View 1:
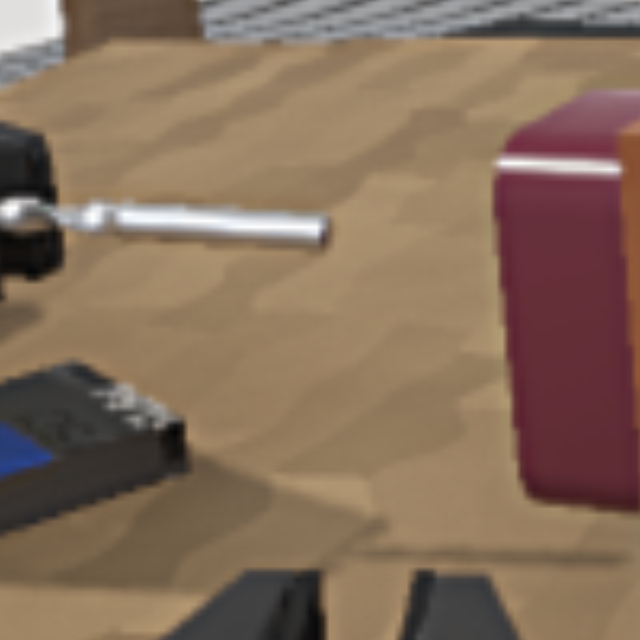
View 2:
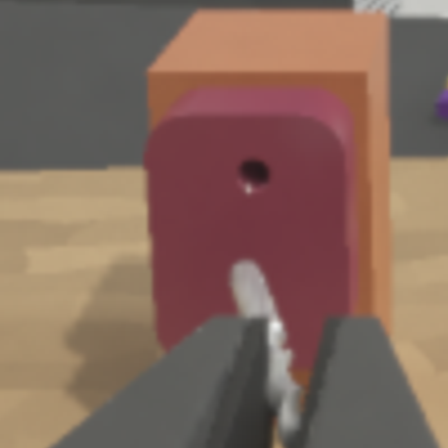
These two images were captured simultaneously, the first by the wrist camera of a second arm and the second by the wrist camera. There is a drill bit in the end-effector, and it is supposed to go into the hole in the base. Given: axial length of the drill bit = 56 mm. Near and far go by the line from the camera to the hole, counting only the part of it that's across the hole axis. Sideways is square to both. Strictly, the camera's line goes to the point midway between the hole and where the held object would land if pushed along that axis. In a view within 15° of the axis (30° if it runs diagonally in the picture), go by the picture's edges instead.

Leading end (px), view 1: [330, 233]
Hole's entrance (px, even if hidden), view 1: [556, 196]
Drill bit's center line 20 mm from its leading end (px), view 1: [163, 223]
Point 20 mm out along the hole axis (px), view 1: [394, 188]
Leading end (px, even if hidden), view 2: [245, 276]
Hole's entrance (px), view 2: [253, 174]
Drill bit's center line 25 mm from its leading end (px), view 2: [267, 339]
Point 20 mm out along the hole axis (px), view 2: [232, 222]
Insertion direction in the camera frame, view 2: [0.00, -0.27, 0.96]
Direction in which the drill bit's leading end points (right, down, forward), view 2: [-0.26, -0.18, 0.95]
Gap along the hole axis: 27.4 mm
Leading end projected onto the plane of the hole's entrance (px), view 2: [273, 205]
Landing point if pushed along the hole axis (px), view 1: [548, 248]

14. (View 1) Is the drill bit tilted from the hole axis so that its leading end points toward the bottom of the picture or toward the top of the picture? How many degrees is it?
0°

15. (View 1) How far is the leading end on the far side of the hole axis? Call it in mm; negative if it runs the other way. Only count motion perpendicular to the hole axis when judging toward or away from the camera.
-1.1

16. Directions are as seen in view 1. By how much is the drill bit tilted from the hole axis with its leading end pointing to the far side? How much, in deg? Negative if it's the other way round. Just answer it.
16

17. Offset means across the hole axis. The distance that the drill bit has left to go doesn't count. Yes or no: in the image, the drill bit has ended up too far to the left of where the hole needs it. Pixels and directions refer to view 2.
No
